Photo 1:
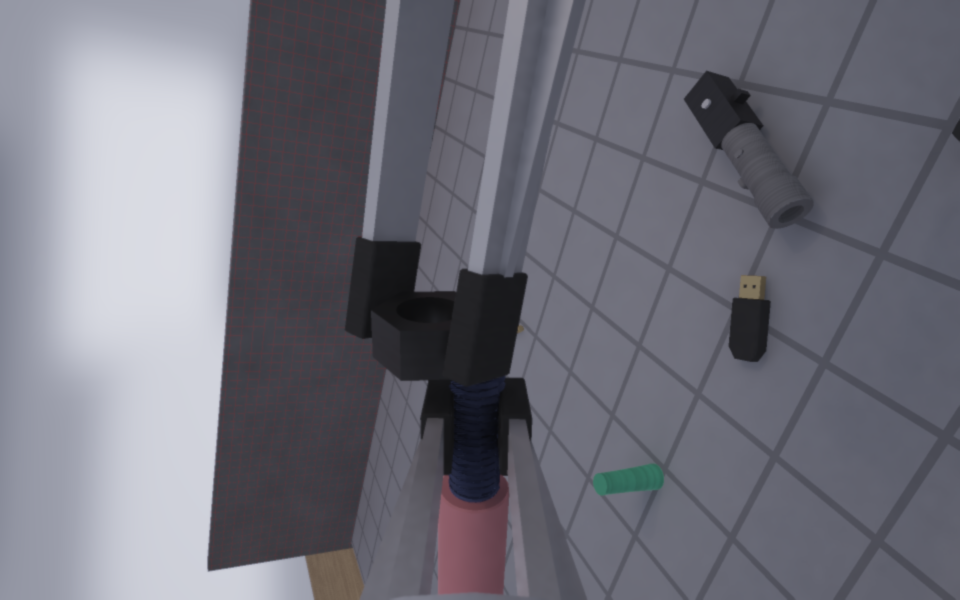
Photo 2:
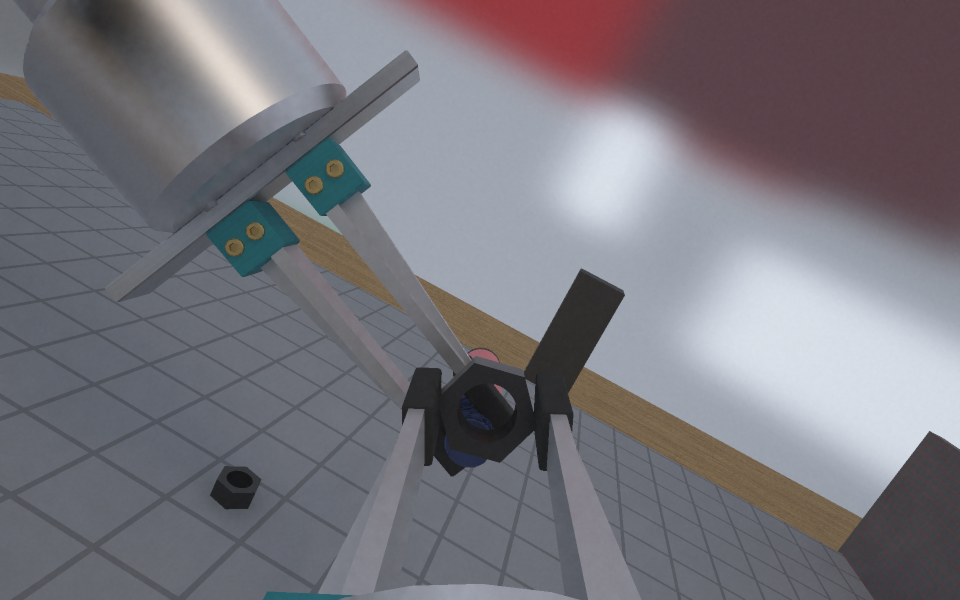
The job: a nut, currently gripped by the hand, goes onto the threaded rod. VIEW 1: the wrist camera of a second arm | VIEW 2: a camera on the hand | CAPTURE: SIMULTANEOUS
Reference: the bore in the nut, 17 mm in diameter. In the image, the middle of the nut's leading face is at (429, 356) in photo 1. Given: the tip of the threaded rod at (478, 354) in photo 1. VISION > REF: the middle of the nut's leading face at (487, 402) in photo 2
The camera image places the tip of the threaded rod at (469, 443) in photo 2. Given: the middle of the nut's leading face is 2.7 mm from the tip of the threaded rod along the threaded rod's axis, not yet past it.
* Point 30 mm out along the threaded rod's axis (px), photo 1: (481, 251)
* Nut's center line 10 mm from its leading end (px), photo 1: (429, 322)
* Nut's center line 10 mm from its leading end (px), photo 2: (487, 410)
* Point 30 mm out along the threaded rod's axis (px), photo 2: (464, 476)
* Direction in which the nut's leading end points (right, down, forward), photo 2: [0.02, -0.05, 1.00]
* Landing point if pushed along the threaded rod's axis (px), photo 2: (487, 400)
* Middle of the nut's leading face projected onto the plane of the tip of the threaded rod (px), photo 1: (429, 365)
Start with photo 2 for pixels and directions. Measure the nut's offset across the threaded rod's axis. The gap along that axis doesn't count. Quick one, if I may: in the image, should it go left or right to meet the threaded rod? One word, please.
left
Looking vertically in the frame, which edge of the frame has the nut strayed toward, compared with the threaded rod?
The top edge
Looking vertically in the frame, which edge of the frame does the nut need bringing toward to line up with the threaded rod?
The bottom edge
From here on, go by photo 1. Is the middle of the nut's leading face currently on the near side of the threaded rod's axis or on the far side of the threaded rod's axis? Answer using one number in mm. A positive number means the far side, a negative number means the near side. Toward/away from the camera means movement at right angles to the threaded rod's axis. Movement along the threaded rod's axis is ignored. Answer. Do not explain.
-6.8
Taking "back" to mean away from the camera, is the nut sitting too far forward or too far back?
too far forward
